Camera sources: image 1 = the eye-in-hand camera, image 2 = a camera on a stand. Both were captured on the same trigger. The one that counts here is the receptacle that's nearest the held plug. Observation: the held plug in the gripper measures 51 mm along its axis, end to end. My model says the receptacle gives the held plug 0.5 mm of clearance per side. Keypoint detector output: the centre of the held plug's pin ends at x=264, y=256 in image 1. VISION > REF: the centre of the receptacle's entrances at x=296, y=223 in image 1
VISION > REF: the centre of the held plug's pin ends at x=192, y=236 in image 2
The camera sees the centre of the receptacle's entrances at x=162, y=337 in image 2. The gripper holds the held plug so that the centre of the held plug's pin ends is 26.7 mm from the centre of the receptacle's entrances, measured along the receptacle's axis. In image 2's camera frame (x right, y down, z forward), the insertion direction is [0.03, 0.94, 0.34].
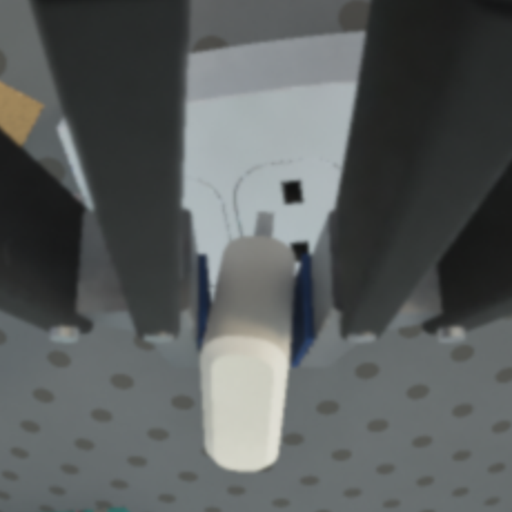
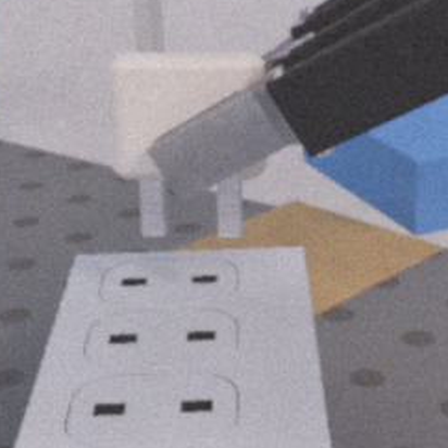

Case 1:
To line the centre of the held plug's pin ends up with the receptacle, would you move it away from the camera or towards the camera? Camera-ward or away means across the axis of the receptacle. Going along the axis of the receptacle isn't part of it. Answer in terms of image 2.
towards
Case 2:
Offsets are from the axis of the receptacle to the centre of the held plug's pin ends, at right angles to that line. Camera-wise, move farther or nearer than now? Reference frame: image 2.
Nearer
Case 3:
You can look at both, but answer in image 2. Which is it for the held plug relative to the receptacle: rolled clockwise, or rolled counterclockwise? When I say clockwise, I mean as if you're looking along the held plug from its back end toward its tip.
clockwise
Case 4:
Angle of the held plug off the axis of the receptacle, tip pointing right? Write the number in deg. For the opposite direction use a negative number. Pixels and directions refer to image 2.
-0.8
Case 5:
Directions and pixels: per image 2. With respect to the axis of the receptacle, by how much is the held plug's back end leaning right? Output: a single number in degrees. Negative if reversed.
+0.8
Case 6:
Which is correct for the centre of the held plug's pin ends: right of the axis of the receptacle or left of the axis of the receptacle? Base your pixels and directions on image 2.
right
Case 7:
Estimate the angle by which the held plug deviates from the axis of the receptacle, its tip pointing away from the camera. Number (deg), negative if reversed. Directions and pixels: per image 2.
-5.4
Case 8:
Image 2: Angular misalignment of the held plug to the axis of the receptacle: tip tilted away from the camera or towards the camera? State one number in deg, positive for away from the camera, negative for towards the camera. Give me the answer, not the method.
-5.4
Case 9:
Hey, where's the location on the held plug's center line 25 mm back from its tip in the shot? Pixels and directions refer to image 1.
x=254, y=325
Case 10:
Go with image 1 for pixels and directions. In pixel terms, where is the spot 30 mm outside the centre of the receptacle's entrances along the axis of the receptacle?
x=302, y=289
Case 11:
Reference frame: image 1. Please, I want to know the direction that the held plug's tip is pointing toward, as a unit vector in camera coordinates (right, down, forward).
[0.13, -0.74, 0.66]
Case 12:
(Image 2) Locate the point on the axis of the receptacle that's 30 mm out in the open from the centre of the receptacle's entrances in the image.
x=155, y=239
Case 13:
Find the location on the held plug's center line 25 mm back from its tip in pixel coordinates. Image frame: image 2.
x=189, y=149
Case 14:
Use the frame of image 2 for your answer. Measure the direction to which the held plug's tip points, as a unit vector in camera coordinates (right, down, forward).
[0.03, 0.97, 0.25]
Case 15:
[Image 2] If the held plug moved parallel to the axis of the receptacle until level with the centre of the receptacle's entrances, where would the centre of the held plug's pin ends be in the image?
x=197, y=321
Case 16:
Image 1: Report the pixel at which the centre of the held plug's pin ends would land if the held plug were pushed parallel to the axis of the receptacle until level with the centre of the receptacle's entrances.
x=263, y=199
